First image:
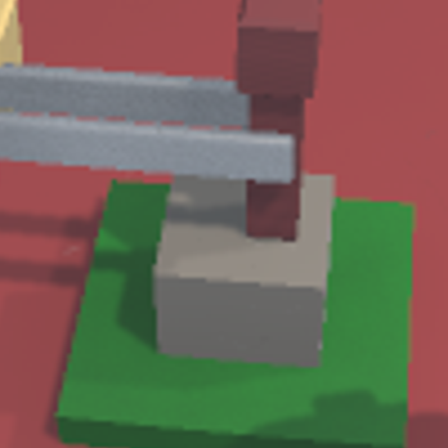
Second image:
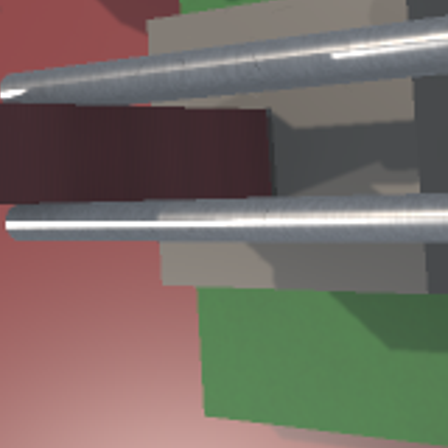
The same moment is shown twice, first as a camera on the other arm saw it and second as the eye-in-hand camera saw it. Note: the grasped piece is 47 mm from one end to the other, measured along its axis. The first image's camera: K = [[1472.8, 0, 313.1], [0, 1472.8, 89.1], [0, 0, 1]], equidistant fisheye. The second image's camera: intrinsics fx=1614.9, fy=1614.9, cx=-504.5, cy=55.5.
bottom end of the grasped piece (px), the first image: (273, 220)
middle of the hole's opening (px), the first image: (273, 221)
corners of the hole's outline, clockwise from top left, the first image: (250, 201), (300, 205), (296, 241), (245, 237)
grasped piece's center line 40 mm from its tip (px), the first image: (279, 35)
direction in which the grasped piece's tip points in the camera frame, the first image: [-0.04, 0.75, 0.66]
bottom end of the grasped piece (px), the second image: (233, 157)
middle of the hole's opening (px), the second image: (235, 157)
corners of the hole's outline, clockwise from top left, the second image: (196, 114), (271, 107), (277, 202), (201, 204)
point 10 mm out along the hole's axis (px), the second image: (154, 156)
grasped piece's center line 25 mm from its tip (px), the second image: (21, 155)
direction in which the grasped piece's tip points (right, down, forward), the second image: [0.91, 0.03, 0.40]
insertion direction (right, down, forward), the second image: [0.91, 0.03, 0.40]
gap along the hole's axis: 0.2 mm
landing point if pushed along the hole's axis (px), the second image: (234, 157)
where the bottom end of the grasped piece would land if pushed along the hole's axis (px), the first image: (273, 221)
